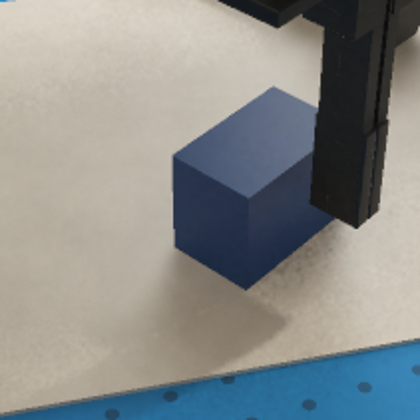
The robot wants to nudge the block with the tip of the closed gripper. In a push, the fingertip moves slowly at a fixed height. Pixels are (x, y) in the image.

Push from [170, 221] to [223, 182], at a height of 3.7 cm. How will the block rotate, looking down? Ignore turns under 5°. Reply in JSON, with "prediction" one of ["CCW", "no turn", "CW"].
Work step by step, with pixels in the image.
In the image, it goes mostly right.
The center of mass is at [260, 186]. Projected to the push's height, it's at [261, 157].
The push's line passes through the center of mass.
Pushing right, through the center of mass, slides it with almost no turn.
Answer: {"prediction": "no turn"}
